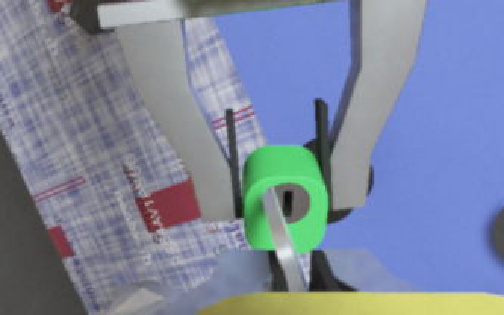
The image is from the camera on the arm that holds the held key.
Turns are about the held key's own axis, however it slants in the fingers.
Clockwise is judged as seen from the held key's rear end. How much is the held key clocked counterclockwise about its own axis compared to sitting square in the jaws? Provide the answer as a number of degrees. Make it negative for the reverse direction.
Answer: +21

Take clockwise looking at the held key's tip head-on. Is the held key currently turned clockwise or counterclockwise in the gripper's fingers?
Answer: clockwise
